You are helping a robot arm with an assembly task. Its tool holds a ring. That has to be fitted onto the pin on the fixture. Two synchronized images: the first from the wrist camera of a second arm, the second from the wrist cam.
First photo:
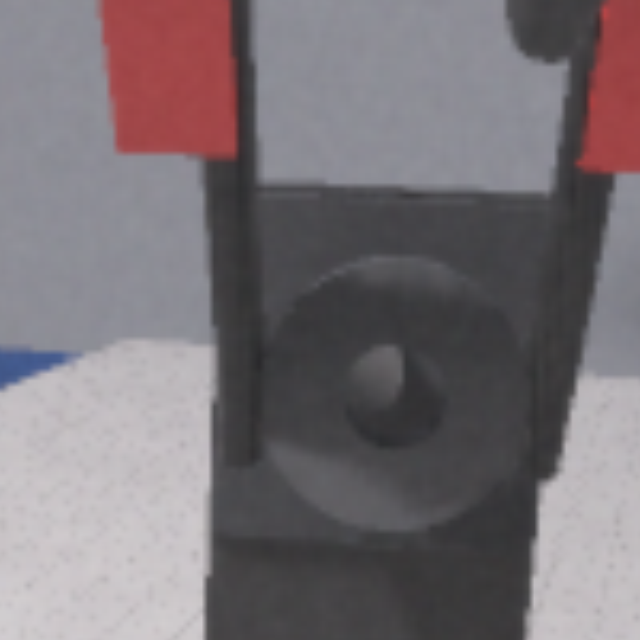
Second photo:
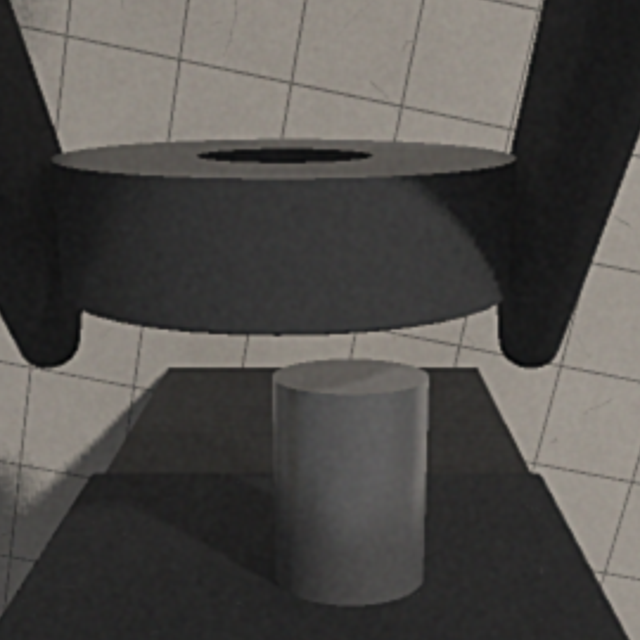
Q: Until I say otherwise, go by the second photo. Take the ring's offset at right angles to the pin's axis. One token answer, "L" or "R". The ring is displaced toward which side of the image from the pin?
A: L
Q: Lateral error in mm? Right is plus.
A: -7 mm
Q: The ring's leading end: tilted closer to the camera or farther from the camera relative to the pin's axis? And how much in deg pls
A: farther, 2 deg
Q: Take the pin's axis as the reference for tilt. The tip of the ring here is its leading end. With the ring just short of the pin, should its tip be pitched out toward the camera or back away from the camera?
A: Out toward the camera
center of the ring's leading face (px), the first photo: (394, 385)
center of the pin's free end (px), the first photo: (357, 373)
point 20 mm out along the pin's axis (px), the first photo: (355, 394)
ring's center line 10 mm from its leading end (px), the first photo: (394, 394)
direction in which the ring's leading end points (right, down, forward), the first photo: [0.16, -0.08, 0.98]
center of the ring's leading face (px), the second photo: (287, 287)
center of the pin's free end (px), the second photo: (350, 375)
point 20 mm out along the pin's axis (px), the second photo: (351, 177)
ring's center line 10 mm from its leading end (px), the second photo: (285, 186)
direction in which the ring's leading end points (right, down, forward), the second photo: [0.00, 0.93, 0.38]
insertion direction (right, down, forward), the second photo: [0.00, 0.94, 0.35]
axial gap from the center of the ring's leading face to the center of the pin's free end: 9 mm
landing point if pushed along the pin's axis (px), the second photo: (288, 374)
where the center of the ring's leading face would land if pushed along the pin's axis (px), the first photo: (394, 376)
